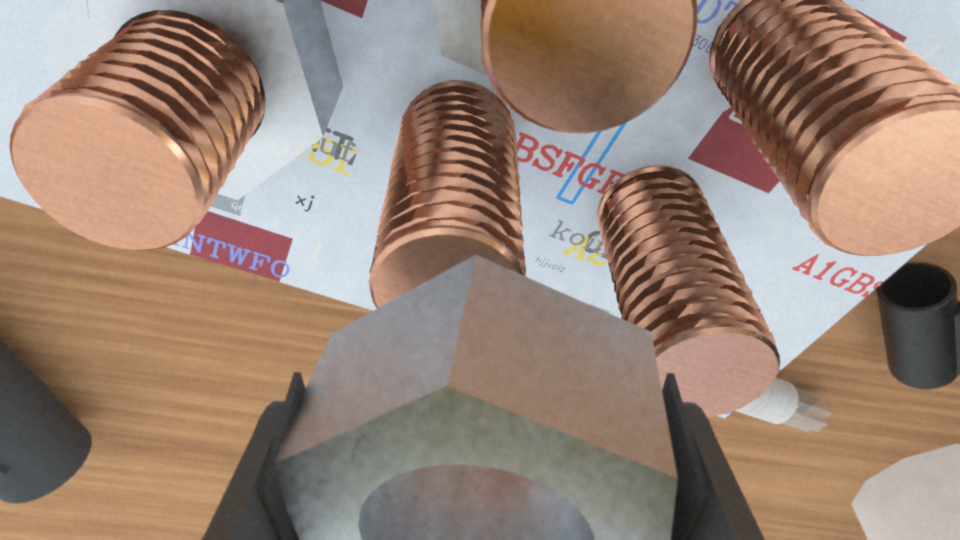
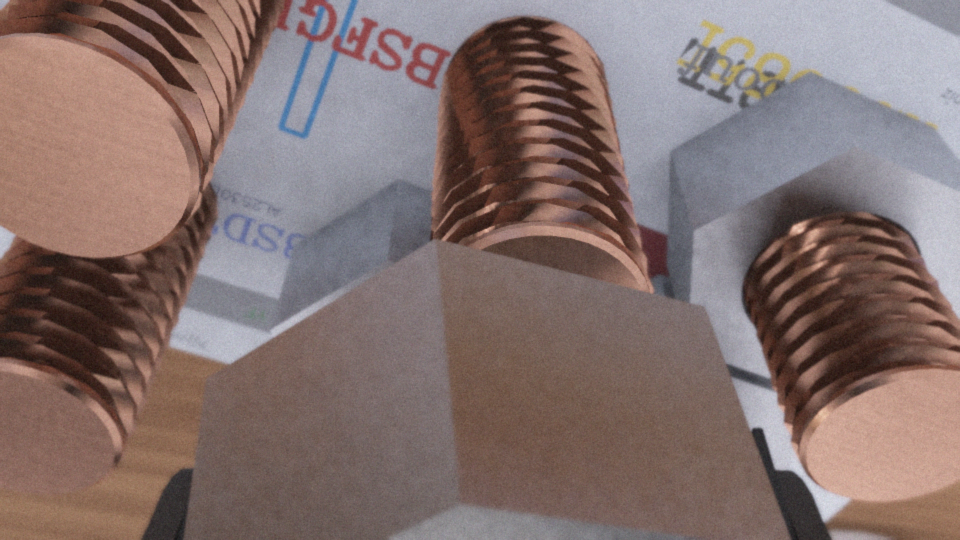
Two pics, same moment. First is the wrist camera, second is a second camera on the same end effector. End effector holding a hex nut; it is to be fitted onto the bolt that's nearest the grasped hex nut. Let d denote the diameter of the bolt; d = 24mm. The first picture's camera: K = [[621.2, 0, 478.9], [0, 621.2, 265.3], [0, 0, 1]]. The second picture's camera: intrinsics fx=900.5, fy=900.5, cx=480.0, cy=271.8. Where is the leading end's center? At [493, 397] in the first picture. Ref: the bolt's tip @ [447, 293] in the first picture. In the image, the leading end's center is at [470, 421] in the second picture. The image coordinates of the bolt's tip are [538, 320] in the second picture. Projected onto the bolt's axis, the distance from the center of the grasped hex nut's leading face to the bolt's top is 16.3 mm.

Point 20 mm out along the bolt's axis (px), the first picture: [440, 405]
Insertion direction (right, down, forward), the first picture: [0.01, -0.65, 0.76]
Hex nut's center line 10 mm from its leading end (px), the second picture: [482, 528]
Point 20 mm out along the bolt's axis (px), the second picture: [548, 481]
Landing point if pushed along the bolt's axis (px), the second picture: [473, 296]
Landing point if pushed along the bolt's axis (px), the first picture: [492, 309]
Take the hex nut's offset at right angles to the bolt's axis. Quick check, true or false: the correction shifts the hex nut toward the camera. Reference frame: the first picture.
True
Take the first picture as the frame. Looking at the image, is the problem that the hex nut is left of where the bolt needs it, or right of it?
It's right of it.
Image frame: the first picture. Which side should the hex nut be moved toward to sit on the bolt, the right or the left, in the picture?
left
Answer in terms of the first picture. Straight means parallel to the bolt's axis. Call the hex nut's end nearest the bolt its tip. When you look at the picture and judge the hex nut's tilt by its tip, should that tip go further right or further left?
The tip should go further left.
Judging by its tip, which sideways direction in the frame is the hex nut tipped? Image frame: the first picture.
Right
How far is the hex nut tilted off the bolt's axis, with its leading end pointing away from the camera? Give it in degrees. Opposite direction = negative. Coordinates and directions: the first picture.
6.2
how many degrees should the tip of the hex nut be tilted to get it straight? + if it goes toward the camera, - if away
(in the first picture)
+6.2°
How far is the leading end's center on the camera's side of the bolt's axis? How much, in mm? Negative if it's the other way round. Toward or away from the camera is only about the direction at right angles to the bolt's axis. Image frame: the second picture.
3
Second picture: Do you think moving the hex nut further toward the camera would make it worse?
Yes
